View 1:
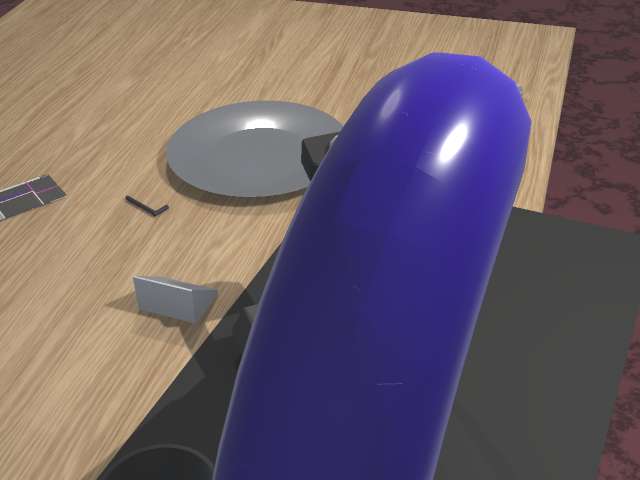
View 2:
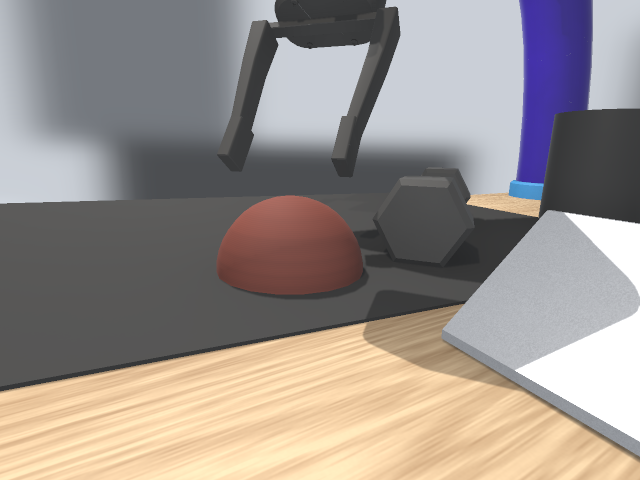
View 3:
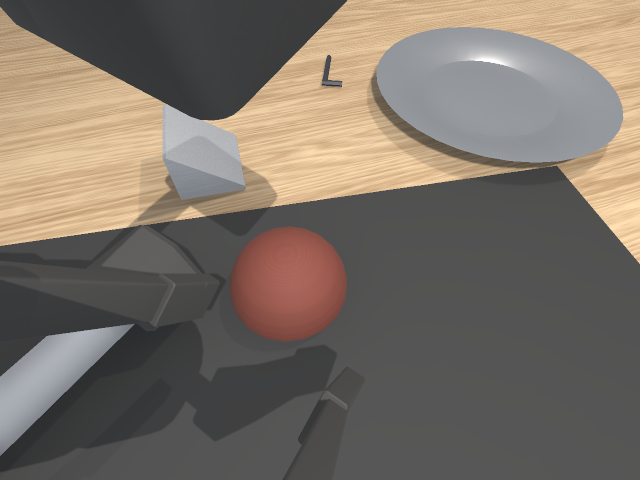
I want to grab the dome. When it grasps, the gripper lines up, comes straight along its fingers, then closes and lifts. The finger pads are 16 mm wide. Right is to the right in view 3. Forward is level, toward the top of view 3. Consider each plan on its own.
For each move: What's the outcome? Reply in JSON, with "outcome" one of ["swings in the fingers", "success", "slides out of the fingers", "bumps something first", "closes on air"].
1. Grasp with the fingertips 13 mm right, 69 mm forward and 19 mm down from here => {"outcome": "slides out of the fingers"}
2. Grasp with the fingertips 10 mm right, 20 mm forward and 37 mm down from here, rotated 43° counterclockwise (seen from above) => {"outcome": "slides out of the fingers"}
